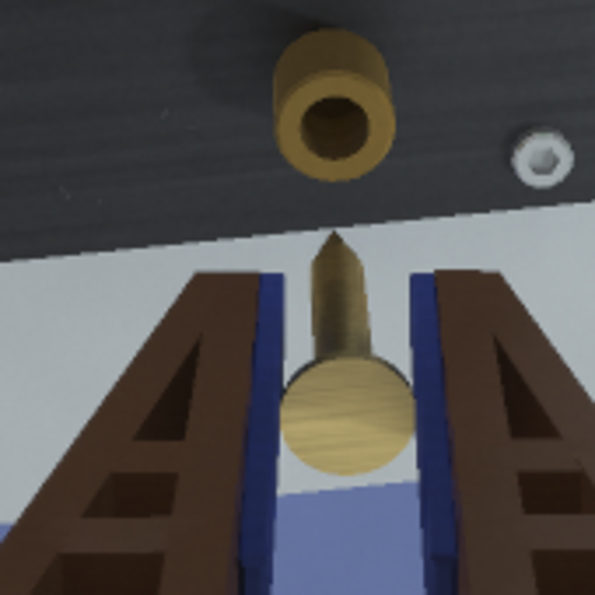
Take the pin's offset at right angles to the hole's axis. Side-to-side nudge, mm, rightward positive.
1 mm
